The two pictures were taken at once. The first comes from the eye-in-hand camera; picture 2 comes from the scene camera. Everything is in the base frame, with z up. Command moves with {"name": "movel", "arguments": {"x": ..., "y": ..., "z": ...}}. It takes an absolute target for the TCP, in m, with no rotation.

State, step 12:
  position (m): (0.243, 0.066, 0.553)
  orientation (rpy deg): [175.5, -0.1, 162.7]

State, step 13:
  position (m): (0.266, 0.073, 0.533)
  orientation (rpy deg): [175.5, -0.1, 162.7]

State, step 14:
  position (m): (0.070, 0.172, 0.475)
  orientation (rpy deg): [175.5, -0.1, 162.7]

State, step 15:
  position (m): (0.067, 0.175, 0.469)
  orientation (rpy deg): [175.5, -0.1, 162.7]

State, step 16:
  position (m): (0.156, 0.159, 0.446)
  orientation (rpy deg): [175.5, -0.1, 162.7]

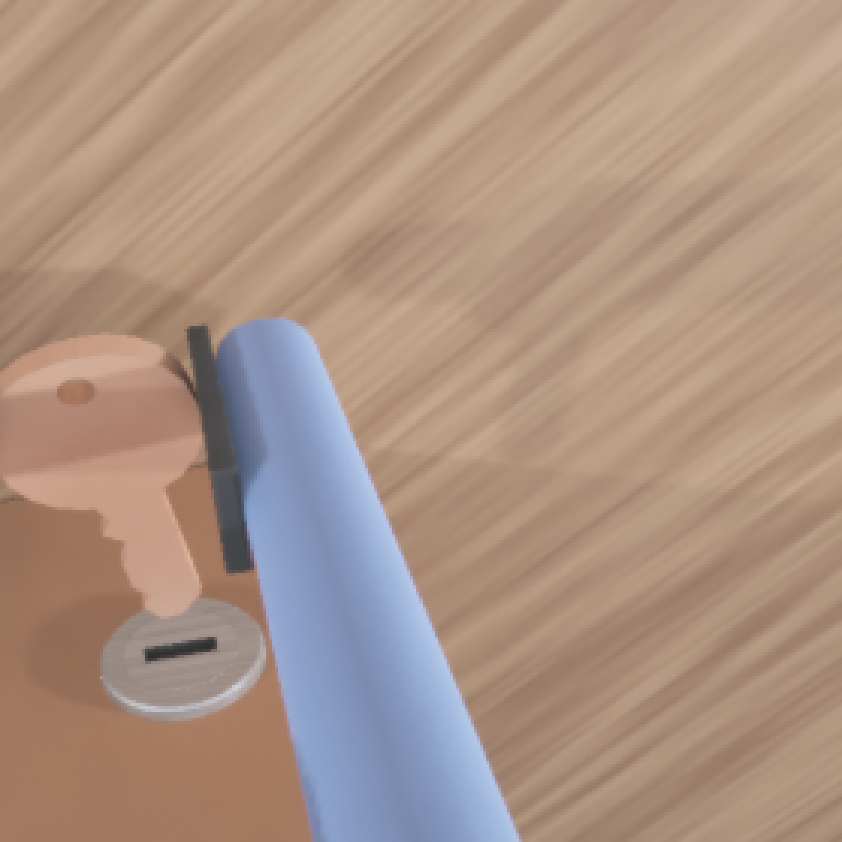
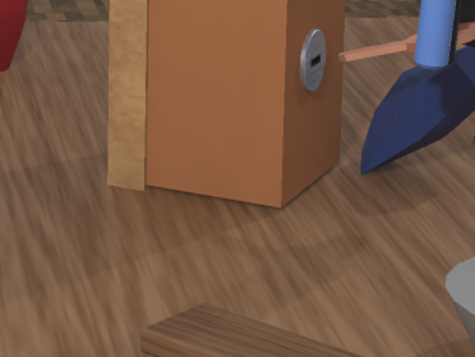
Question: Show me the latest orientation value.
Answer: [175.5, -0.1, 162.7]
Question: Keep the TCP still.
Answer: {"name": "movel", "arguments": {"x": 0.156, "y": 0.159, "z": 0.446}}
